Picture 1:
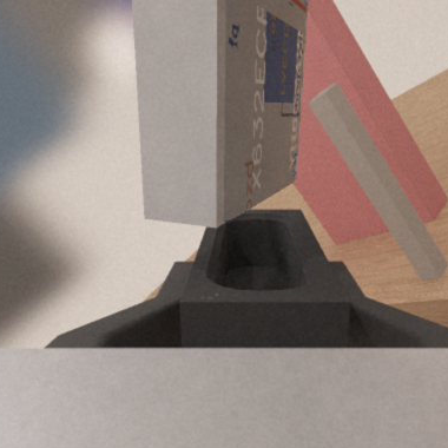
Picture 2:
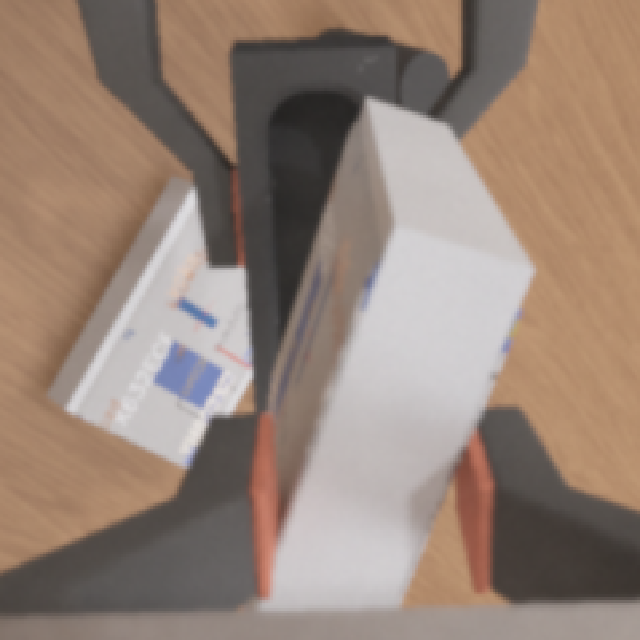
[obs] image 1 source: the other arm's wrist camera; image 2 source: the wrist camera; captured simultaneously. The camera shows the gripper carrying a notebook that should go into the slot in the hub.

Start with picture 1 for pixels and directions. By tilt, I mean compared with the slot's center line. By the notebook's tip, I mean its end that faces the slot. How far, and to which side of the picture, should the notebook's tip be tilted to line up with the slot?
2° to the right
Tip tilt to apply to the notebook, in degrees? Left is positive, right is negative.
-2°
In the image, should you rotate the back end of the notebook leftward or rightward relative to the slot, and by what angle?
Leftward, 2°
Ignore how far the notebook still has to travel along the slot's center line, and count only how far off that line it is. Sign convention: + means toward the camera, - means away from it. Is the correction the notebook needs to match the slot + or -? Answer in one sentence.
The correction is -.
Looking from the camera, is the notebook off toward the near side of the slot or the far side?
Near side
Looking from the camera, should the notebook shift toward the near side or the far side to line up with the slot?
Far side
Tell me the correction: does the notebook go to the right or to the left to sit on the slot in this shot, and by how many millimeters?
To the right, 6 millimeters
